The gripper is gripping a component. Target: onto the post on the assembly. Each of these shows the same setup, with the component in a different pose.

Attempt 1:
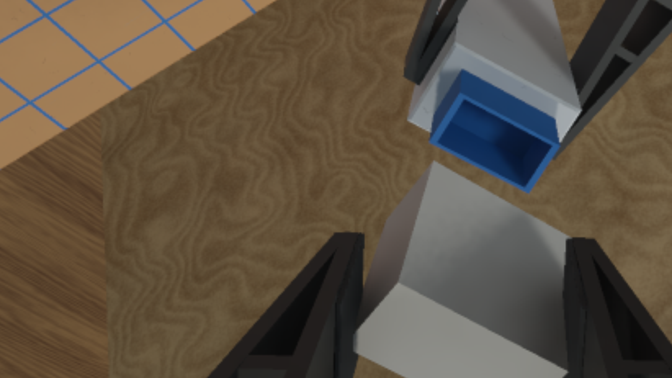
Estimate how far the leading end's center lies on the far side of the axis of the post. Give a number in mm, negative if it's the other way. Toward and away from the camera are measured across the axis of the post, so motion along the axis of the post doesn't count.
0
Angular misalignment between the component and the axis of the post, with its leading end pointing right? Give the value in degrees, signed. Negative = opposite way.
7
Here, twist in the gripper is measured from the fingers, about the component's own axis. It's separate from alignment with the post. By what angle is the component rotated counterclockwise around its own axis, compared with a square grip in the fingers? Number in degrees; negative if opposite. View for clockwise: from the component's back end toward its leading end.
-29
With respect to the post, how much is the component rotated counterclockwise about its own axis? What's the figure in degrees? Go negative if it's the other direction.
-2
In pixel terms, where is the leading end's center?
(479, 227)
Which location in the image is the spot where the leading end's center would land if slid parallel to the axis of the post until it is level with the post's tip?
(481, 144)

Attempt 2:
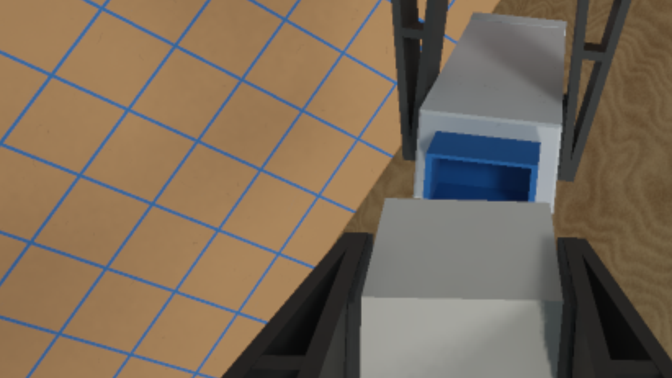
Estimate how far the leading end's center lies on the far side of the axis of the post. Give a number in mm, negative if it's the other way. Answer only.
-5
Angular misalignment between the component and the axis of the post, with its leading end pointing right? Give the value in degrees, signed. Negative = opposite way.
-7
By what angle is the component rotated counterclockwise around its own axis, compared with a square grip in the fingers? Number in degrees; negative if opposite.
0
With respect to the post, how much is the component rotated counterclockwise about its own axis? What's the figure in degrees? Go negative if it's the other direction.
1
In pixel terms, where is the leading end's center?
(466, 241)
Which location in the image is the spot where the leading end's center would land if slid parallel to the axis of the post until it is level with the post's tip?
(486, 163)

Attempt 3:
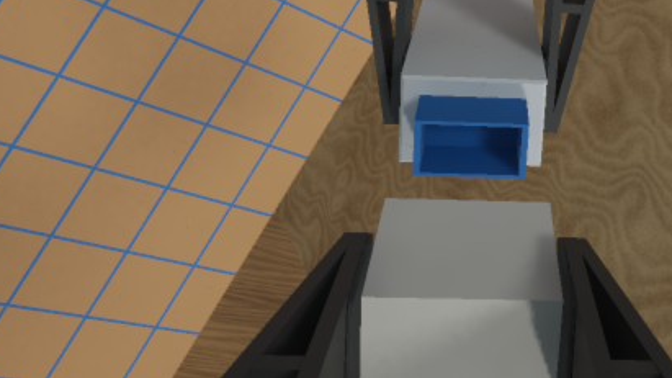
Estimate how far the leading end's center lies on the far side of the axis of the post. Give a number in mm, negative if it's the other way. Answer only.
0
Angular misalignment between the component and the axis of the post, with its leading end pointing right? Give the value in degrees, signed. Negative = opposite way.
0
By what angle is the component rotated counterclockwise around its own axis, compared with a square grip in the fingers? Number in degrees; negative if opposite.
0
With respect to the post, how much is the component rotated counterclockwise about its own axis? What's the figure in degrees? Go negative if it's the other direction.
0
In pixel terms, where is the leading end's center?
(466, 241)
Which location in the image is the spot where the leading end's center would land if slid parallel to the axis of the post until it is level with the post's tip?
(470, 150)

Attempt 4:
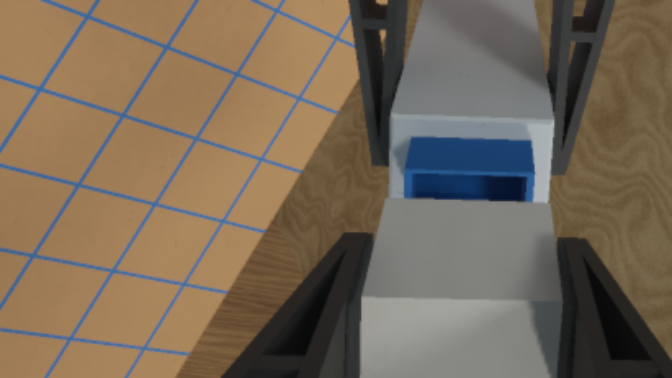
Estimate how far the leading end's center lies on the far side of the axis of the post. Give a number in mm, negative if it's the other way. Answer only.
0
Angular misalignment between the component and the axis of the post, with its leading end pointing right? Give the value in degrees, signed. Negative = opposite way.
0
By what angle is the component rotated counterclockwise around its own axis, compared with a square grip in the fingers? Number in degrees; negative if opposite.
0
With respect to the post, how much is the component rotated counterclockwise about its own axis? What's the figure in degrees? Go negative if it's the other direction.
0
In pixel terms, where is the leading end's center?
(466, 241)
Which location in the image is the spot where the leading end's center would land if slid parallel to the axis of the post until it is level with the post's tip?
(468, 201)

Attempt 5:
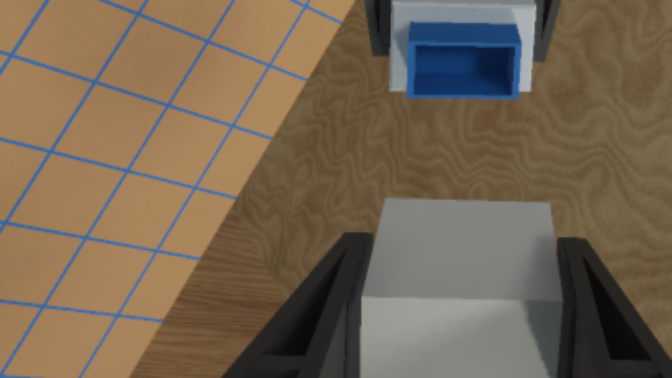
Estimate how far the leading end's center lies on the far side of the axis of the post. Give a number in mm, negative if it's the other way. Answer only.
14
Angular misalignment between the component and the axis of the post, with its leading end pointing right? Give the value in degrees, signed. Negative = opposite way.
4
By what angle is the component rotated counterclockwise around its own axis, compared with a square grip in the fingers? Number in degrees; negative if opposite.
0
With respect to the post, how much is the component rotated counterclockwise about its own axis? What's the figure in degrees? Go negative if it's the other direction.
0
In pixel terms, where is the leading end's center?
(466, 241)
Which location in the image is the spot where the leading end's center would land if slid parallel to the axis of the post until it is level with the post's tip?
(460, 137)

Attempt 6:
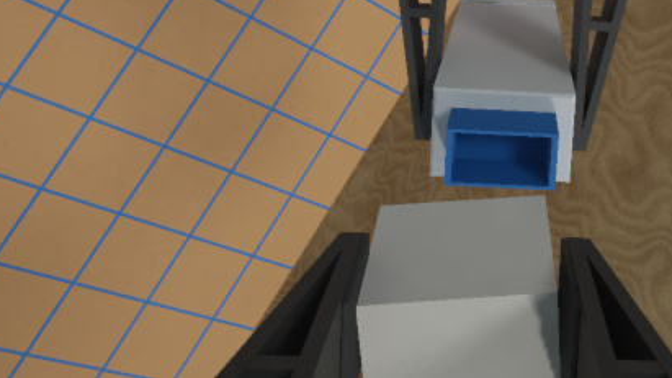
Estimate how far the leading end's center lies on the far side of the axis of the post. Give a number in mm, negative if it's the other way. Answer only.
0
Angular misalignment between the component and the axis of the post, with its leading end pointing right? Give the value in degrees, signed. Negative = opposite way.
-2
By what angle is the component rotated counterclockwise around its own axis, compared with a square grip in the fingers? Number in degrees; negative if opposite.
6
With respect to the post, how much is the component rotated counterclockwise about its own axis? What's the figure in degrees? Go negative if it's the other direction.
6
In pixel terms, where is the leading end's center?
(466, 241)
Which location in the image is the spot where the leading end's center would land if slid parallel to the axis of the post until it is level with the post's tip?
(475, 158)

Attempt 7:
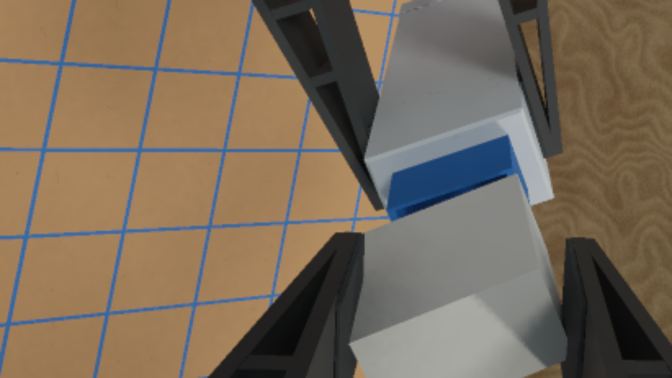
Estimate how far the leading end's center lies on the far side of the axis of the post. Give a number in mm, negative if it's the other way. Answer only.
-2
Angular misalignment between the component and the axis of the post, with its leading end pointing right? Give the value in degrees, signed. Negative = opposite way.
-3
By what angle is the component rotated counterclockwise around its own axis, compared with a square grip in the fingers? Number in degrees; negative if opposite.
22
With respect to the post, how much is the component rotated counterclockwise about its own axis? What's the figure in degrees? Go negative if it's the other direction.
1
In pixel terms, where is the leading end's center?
(456, 240)
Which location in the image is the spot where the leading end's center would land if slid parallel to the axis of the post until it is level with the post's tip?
(456, 208)

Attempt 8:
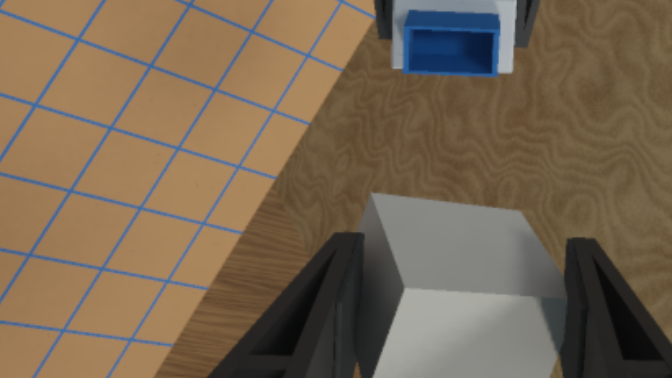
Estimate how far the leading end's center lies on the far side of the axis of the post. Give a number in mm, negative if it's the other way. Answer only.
7
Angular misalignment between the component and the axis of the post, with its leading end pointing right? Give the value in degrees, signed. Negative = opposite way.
-20
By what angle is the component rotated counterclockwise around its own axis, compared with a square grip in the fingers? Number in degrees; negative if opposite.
-17
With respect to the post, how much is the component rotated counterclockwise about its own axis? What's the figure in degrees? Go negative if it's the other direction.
-18
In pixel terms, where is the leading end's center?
(432, 244)
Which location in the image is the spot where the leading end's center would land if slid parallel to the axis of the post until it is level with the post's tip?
(452, 82)
